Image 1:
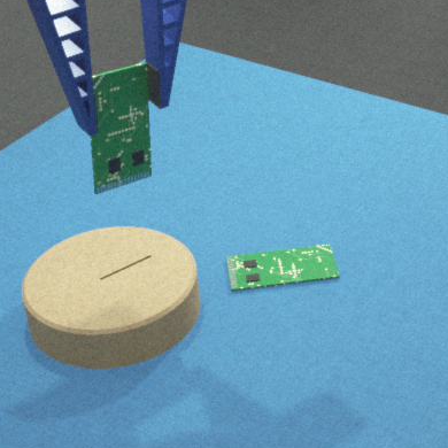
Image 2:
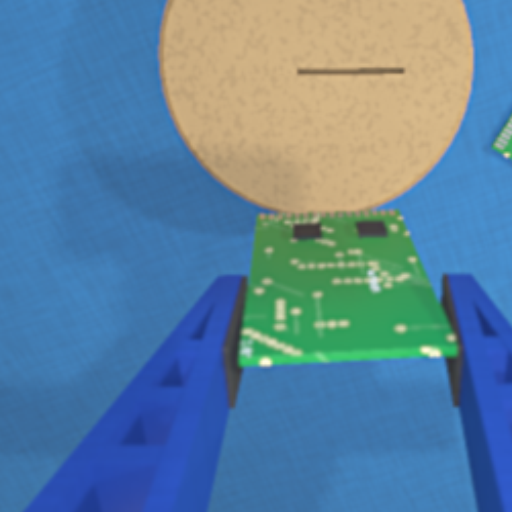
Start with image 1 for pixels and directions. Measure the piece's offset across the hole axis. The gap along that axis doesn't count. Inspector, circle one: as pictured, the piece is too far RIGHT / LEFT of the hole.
Right

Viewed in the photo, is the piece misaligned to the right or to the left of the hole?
Right

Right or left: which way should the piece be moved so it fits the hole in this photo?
left

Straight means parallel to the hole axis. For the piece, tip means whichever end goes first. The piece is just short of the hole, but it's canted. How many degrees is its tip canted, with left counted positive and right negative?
+4°

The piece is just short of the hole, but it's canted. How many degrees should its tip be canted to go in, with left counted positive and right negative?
-4°

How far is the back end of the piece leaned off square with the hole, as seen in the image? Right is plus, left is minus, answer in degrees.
4°

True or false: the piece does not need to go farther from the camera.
False

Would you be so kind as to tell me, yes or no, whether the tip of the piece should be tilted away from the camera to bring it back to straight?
Yes
